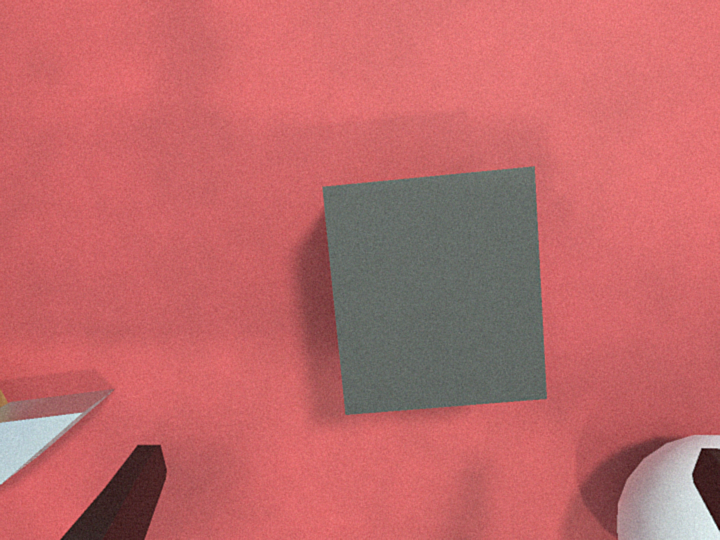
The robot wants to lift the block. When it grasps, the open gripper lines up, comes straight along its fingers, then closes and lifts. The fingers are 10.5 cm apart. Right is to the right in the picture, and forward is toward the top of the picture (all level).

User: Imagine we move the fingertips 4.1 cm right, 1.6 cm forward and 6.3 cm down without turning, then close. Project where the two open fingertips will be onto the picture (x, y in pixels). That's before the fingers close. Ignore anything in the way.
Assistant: (370, 314) and (714, 313)

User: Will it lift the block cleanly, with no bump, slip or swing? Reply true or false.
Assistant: false
